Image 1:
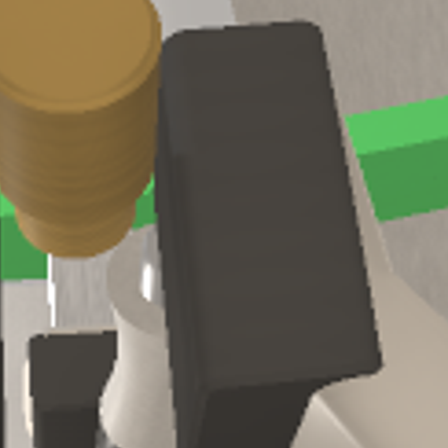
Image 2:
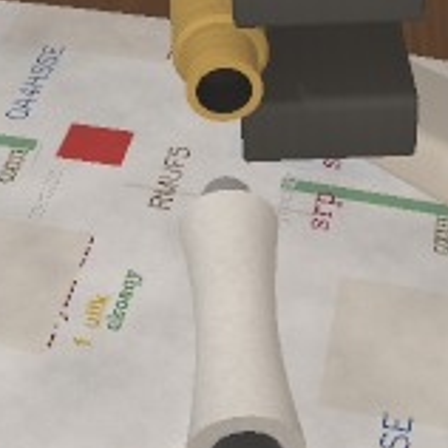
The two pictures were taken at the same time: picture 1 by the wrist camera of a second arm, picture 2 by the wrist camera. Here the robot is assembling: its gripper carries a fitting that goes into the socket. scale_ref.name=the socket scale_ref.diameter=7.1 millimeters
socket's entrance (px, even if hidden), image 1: [75, 206]
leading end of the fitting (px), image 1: [177, 245]
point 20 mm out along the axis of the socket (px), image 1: [80, 312]
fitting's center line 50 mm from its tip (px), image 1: [150, 440]
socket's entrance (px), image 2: [224, 91]
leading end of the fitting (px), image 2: [225, 193]
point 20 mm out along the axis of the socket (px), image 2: [235, 195]
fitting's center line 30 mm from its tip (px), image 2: [240, 377]
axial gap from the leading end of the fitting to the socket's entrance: 9.7 mm
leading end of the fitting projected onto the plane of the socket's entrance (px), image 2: [221, 144]
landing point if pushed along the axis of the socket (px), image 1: [181, 188]
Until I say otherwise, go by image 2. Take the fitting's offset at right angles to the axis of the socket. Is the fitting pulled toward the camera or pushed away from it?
pushed
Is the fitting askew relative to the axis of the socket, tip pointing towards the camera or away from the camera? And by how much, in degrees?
away, 1 degree
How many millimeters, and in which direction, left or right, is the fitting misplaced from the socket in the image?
1.1 mm, left
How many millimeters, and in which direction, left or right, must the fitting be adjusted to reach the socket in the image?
1.1 mm, right
